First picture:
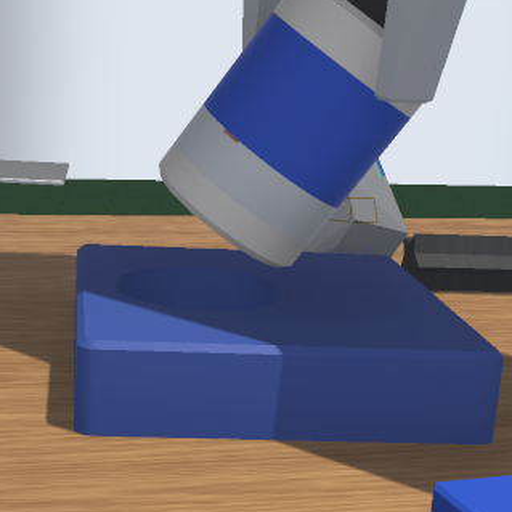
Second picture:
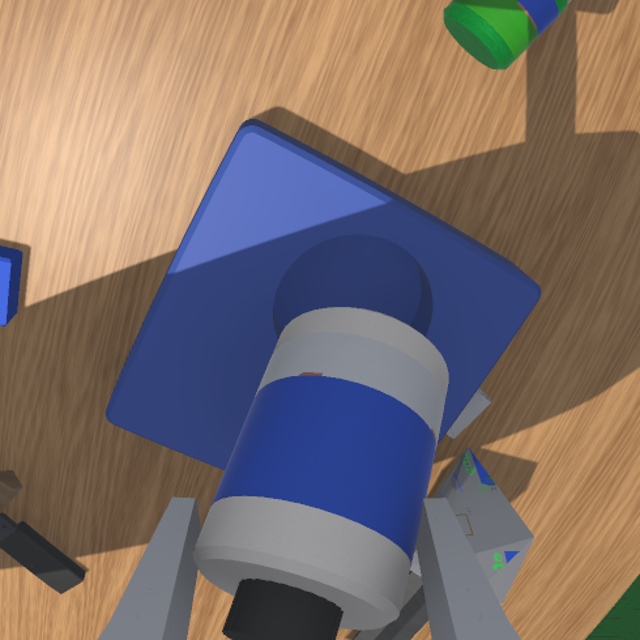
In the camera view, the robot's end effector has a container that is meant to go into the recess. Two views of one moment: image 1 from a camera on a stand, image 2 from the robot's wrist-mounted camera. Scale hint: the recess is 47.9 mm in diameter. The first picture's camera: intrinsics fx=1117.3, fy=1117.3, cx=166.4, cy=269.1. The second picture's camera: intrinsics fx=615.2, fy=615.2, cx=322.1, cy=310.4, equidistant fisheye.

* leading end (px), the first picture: (221, 218)
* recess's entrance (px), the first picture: (199, 287)
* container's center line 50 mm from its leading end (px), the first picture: (333, 74)
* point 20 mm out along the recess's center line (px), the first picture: (204, 217)
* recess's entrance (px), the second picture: (354, 312)
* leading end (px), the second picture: (363, 361)
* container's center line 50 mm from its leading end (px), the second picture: (312, 531)
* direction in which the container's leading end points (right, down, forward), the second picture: [0.27, -0.73, 0.63]
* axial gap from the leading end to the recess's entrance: 19.5 mm
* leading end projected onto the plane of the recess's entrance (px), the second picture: (353, 331)
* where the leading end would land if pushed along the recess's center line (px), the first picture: (217, 285)

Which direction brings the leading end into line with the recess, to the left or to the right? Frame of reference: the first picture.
left

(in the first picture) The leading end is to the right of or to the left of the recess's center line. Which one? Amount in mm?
right, 5.0 mm

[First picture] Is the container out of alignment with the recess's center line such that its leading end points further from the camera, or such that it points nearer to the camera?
further

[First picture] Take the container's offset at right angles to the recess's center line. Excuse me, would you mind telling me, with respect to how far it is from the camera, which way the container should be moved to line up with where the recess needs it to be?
Nearer the camera

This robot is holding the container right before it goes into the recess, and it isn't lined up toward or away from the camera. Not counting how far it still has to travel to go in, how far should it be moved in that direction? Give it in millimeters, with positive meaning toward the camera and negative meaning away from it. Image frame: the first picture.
+3.5 mm

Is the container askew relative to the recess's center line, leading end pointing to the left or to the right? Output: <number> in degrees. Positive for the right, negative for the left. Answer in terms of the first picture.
-33

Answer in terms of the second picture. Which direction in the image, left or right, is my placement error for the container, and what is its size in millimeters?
Left, 2.2 mm

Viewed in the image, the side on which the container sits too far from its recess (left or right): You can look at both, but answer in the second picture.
Left
